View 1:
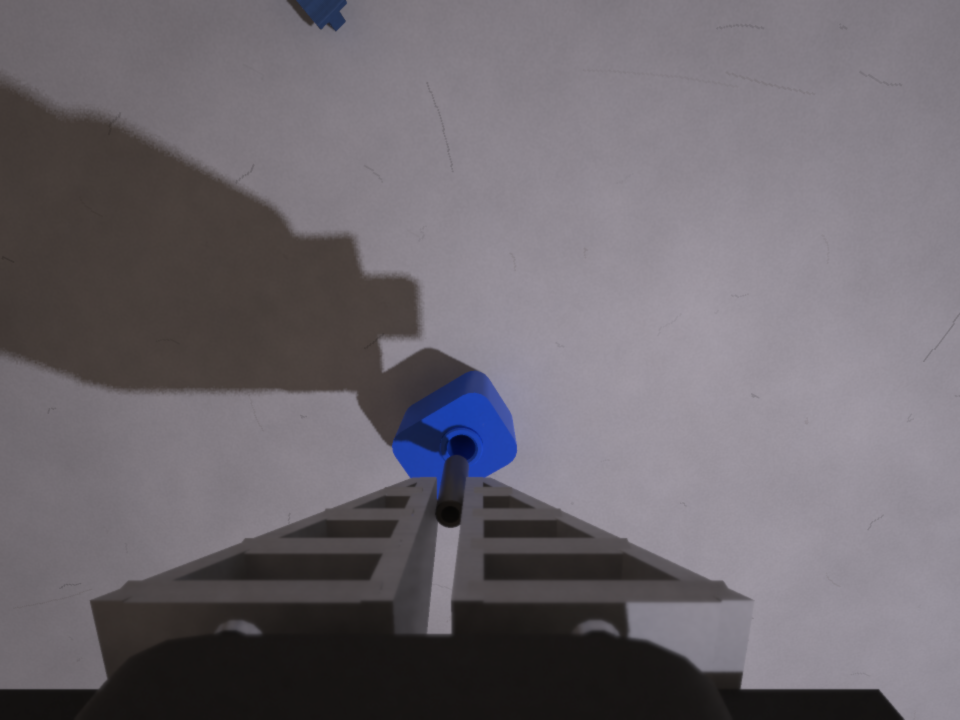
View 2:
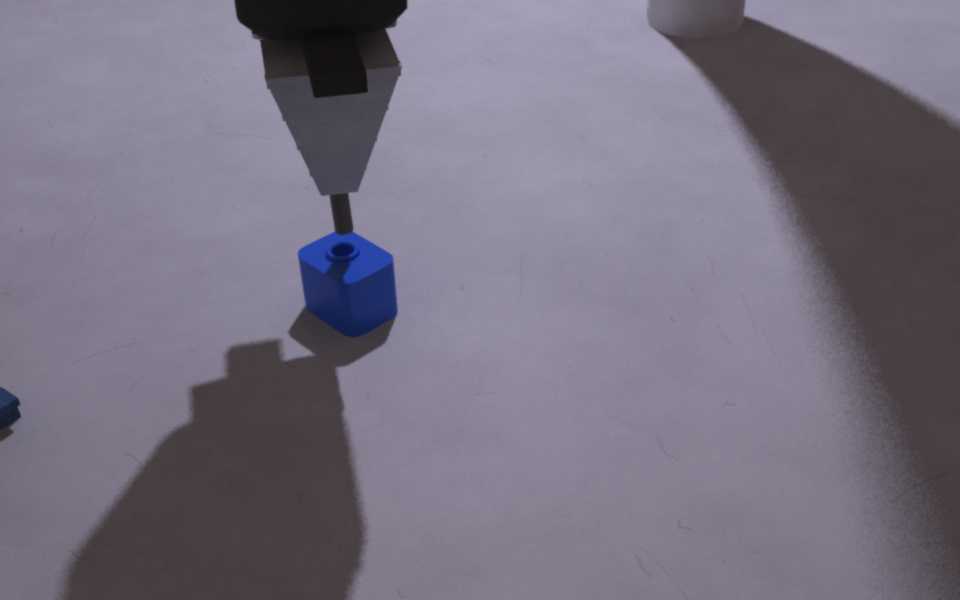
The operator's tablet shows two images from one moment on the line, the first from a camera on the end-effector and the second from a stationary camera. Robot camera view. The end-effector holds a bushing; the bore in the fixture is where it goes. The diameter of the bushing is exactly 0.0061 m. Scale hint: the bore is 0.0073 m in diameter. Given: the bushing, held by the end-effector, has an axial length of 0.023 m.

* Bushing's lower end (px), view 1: [456, 466]
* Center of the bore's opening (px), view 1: [461, 448]
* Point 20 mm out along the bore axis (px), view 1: [457, 486]
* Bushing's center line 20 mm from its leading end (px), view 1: [451, 507]
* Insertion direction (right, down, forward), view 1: [0.00, -0.24, 0.97]
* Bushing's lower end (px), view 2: [344, 229]
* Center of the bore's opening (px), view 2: [342, 249]
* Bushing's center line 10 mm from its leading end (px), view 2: [340, 203]
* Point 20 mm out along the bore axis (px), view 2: [336, 195]
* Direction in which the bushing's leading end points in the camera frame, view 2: [0.05, 0.81, 0.59]
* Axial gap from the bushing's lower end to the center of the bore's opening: 7.8 mm
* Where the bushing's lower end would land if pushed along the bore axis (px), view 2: [346, 249]
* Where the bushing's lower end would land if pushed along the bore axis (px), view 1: [457, 453]
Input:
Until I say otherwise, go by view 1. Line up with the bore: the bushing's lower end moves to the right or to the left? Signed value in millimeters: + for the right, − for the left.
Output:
0.7
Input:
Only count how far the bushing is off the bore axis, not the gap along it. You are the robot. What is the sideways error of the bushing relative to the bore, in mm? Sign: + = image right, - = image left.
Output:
-0.7 mm
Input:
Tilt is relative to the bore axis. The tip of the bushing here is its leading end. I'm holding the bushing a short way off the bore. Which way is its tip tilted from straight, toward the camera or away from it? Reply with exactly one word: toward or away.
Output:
away
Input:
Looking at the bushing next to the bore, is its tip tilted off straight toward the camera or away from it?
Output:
Its tip is tilted off away from the camera.
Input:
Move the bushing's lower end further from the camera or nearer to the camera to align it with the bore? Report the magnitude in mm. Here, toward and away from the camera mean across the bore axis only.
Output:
Nearer, 1.3 mm
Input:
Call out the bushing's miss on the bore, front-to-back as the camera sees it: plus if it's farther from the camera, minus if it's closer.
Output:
+1.3 mm
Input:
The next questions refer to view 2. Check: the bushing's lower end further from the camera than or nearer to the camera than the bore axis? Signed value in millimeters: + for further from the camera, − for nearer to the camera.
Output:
-0.8
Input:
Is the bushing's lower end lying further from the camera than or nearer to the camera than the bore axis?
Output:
Nearer
